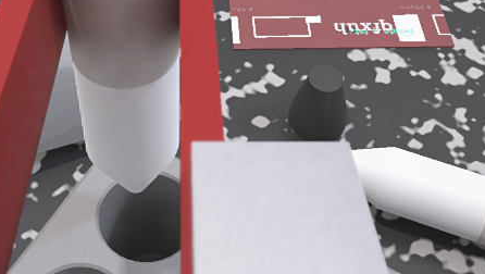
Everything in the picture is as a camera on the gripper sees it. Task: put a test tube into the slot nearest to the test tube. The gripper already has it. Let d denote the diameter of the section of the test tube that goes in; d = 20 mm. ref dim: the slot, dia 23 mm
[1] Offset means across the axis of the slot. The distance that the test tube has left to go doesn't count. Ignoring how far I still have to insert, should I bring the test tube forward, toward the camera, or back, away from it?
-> I should bring it forward.
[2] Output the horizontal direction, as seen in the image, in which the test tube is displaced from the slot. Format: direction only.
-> left
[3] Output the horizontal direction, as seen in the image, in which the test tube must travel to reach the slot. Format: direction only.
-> right
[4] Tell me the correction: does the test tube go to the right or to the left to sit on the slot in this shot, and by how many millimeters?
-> To the right, 2.1 millimeters
